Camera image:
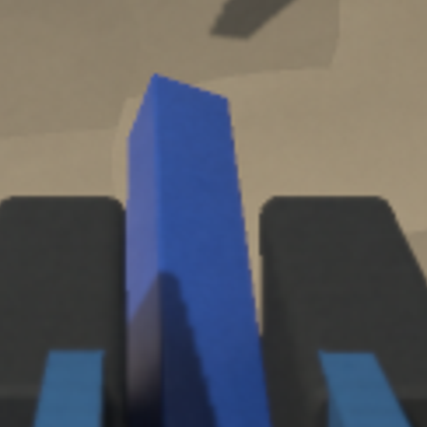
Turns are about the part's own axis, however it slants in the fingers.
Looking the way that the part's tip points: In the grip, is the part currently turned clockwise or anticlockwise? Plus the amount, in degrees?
clockwise, 20.1°

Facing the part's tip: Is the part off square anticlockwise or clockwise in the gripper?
anticlockwise

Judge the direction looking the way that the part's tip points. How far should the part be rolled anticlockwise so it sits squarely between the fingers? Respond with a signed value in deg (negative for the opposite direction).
+20.1

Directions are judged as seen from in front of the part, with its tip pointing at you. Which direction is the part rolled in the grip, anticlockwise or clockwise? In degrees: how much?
anticlockwise, 20.1°

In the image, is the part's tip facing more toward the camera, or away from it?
away
